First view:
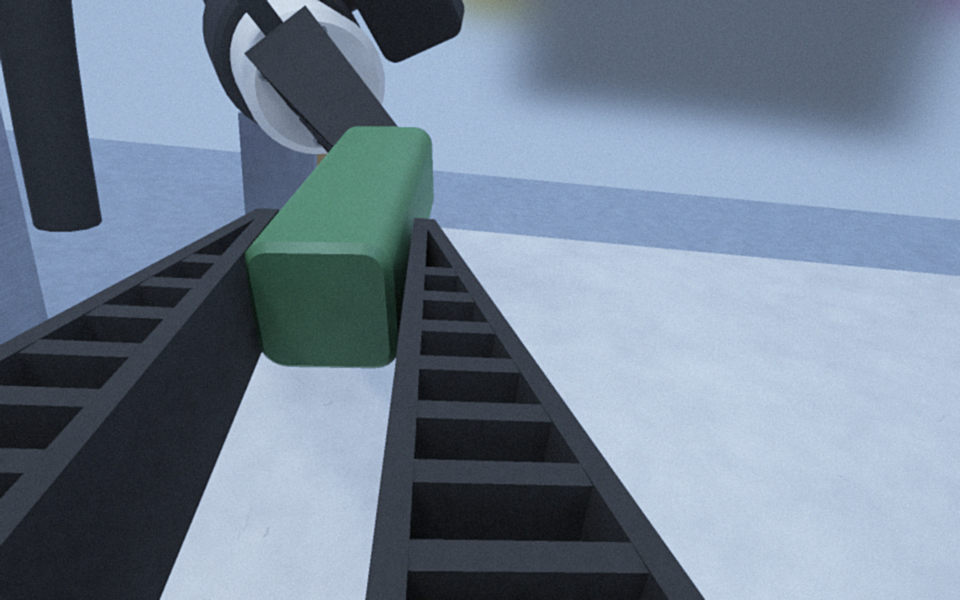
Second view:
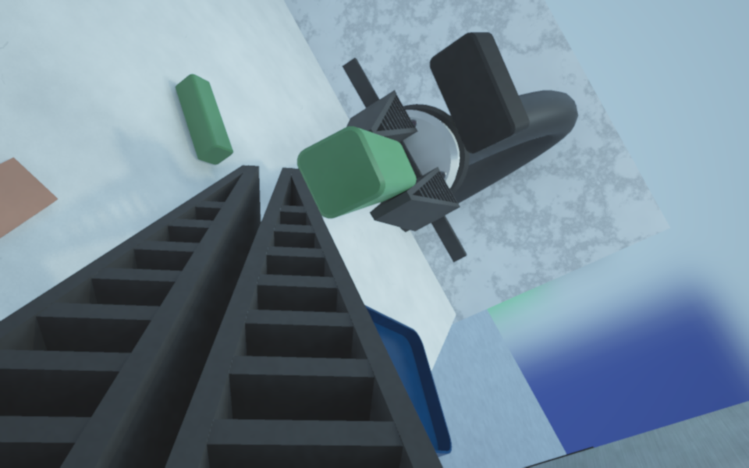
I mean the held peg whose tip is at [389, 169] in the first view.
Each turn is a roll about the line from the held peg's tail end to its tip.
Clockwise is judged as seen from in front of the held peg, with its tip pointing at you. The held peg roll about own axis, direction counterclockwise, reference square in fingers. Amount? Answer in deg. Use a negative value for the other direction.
-5
